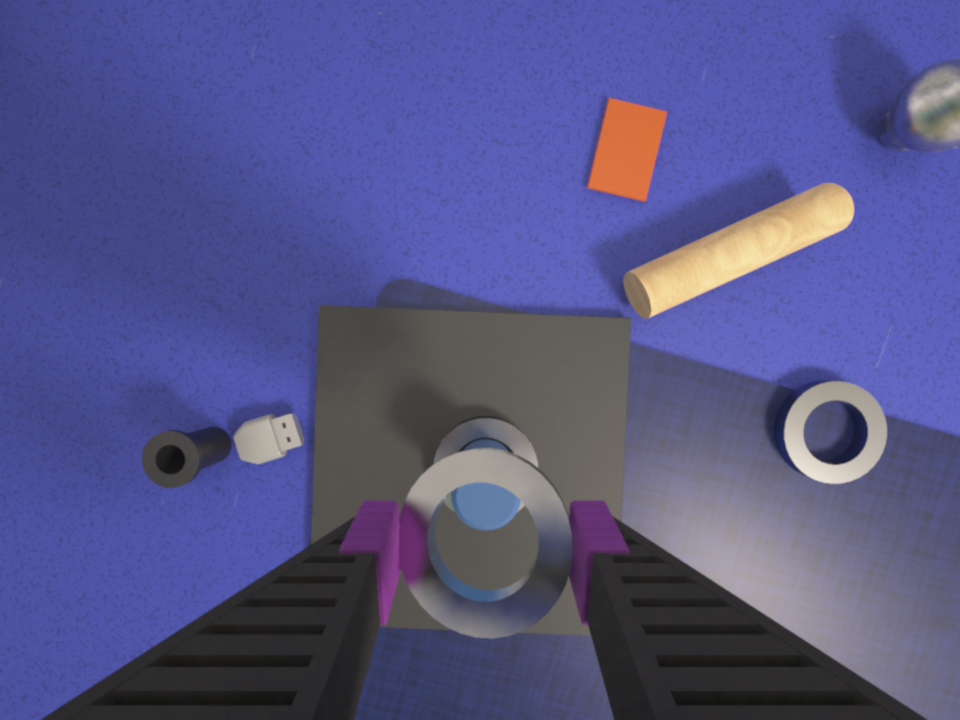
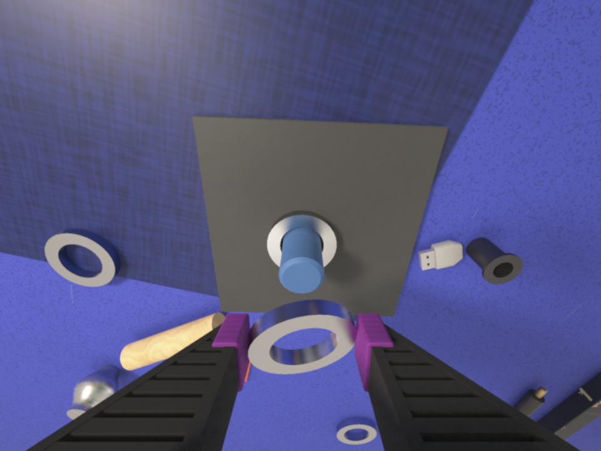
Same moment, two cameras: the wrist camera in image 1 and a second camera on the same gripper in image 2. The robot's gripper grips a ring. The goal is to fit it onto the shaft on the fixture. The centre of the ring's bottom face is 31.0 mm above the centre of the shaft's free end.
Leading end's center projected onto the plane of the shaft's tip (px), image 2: (301, 281)

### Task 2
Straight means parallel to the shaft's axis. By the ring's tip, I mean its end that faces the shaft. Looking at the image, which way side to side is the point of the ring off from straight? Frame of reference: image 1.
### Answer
Right

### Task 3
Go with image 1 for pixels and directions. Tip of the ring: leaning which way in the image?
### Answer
Right

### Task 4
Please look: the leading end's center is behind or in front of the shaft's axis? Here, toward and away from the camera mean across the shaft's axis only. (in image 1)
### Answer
In front
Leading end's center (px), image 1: (486, 533)
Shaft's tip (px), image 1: (486, 497)
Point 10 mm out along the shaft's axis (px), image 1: (486, 509)

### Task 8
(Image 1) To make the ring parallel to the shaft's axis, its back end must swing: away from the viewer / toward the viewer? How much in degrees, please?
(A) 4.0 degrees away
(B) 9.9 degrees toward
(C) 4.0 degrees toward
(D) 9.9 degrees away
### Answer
D

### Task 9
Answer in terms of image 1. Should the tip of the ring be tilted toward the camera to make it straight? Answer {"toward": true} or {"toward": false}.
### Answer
{"toward": true}
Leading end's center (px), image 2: (301, 332)
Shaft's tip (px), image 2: (301, 278)
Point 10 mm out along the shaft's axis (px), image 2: (301, 292)
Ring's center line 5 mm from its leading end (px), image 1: (482, 538)
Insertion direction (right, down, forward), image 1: [0.00, -0.02, 1.00]
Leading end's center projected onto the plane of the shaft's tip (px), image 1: (485, 491)
